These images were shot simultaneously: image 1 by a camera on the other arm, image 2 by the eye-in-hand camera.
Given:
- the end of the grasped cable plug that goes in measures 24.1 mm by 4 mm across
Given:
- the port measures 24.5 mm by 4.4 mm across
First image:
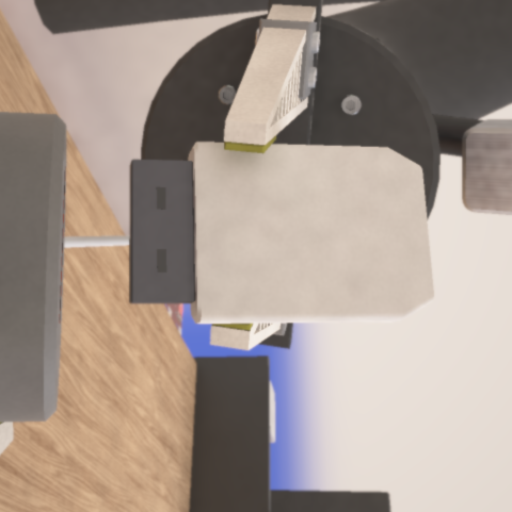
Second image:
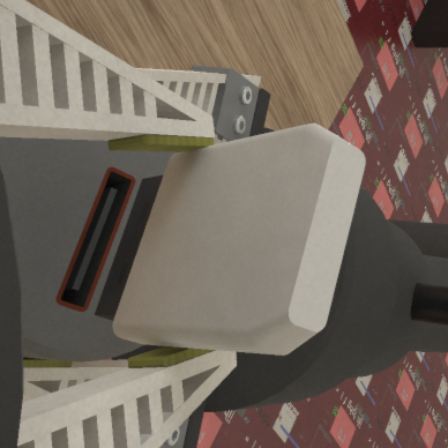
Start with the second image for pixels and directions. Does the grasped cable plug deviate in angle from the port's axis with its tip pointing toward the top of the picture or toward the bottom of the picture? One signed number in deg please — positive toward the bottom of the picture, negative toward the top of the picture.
0
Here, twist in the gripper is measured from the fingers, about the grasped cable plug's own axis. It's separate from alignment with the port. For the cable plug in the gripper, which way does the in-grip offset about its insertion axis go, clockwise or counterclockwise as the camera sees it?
clockwise
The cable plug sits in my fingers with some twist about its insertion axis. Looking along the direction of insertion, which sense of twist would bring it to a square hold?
Counterclockwise
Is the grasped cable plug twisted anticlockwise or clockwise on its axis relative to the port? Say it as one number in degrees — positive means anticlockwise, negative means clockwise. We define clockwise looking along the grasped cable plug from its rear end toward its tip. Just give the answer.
1
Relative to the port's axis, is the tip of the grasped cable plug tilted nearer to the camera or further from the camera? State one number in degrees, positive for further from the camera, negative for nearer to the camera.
1
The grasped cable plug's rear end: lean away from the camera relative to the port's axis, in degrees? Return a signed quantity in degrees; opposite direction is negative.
-1
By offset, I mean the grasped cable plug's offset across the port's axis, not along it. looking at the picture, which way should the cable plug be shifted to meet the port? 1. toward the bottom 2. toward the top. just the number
2
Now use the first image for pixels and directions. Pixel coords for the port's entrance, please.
(62, 244)
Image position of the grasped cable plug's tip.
(130, 230)
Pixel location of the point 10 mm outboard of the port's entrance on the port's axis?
(122, 245)
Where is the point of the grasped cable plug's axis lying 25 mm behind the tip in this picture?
(273, 232)
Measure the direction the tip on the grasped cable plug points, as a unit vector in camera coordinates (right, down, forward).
[-0.99, -0.02, -0.16]
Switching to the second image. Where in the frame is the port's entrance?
(97, 237)
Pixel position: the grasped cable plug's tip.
(129, 248)
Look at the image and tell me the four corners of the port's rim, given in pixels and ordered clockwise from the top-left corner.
(110, 170), (131, 180), (83, 307), (60, 299)
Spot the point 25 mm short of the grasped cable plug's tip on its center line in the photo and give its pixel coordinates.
(210, 242)
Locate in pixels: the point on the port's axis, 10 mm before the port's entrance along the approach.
(125, 234)
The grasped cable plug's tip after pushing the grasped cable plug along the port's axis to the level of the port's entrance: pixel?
(97, 251)
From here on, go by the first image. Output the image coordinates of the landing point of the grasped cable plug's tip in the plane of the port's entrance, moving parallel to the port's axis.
(62, 229)
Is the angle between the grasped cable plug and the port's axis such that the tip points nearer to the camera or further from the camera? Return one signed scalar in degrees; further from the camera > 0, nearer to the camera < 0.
-1
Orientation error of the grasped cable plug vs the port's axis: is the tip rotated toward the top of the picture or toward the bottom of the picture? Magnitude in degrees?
Down, 1°
